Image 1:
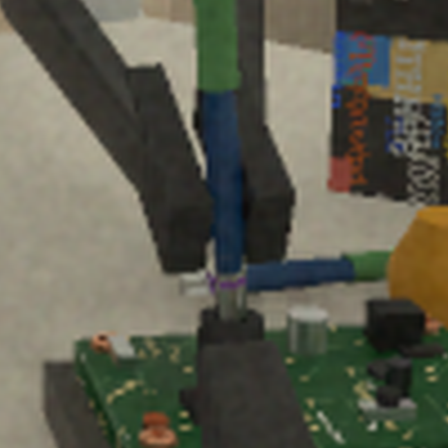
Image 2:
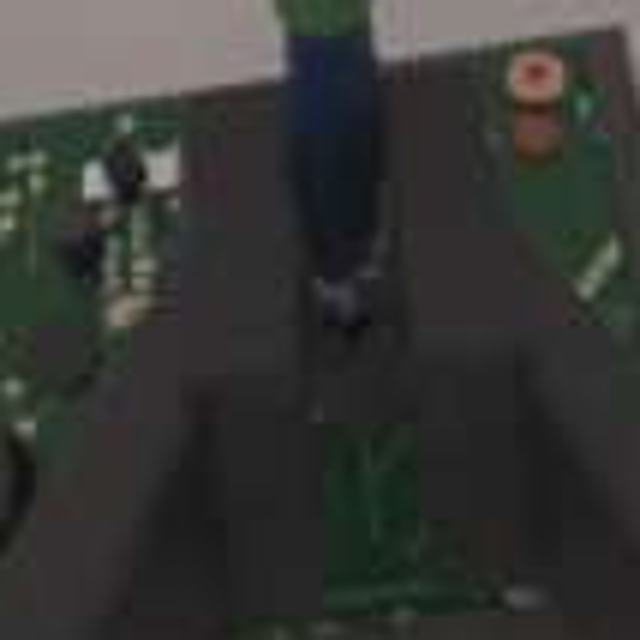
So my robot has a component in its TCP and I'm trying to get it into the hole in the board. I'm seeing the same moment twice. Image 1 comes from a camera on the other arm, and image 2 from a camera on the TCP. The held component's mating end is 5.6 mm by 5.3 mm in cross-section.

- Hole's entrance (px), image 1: (231, 316)
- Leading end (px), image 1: (232, 317)
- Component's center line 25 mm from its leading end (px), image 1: (224, 187)
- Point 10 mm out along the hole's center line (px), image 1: (233, 265)
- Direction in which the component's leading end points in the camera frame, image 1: [0.08, 0.98, 0.20]
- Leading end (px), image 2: (352, 296)
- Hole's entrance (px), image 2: (351, 311)
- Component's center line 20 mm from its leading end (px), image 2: (340, 172)
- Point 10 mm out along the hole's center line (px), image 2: (335, 252)
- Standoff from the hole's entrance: 0.03 cm
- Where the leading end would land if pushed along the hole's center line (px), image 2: (352, 298)
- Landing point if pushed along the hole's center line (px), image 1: (232, 319)

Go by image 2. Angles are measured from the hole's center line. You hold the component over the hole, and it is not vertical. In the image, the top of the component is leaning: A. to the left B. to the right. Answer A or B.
B

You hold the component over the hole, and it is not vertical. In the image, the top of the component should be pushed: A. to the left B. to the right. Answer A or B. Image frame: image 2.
A

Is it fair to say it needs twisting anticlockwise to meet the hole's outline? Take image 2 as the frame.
Yes

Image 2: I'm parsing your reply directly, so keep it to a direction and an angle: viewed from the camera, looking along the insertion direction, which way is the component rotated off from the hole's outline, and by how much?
clockwise 25°

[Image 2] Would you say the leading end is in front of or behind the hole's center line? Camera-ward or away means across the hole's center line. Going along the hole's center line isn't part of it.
Behind
